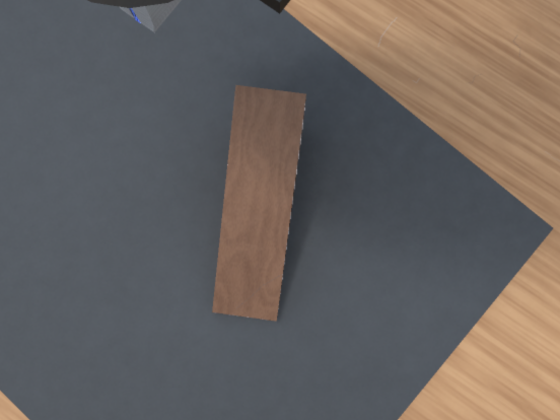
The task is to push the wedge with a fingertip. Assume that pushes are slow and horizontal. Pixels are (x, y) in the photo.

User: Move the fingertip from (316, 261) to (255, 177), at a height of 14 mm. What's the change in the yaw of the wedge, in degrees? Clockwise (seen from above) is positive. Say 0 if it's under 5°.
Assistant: 24
